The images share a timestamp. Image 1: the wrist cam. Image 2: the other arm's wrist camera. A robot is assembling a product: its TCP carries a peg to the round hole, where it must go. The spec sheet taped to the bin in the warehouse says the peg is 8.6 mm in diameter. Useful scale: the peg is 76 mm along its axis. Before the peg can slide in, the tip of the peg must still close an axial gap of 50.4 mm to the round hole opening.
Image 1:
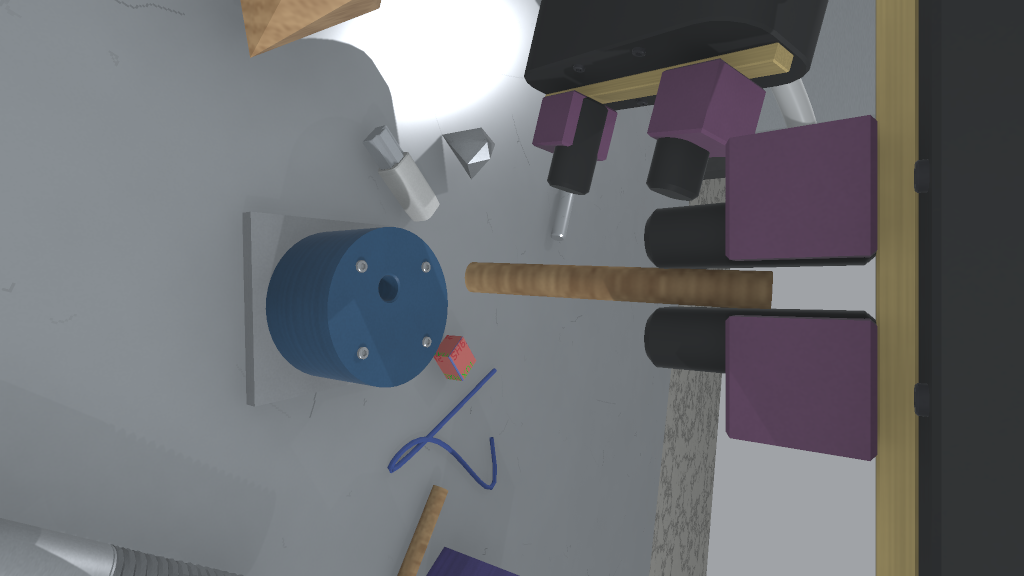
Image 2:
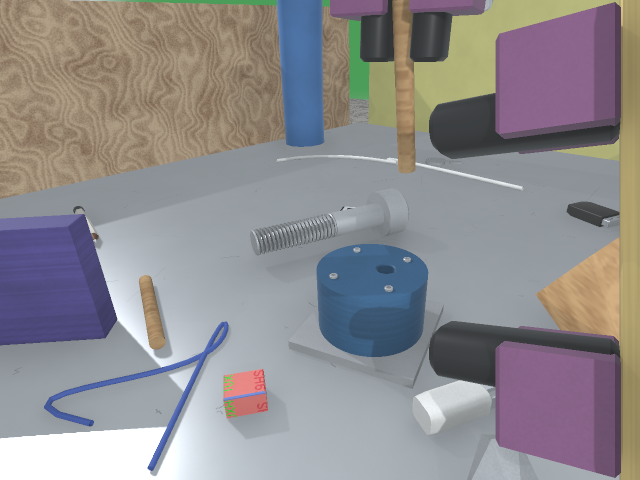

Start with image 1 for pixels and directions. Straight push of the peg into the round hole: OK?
Not yet. Swing the peg's tail end 2° toward the top of the picture and 8° to the near side, pivoting on its leading end. Shift the peg 3.7 mm toward the bottom of the picture and 15.8 mm to the far side. Then slide it straight in.
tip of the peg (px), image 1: [472, 277]
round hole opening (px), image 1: [389, 288]
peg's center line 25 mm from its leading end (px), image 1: [554, 280]
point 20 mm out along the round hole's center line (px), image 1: [430, 288]
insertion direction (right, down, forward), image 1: [-0.84, -0.01, 0.55]
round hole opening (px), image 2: [385, 268]
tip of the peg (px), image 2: [406, 170]
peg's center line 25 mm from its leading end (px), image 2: [405, 121]
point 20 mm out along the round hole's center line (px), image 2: [387, 234]
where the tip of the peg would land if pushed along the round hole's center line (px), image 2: [401, 257]
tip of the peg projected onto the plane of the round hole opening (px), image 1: [354, 277]
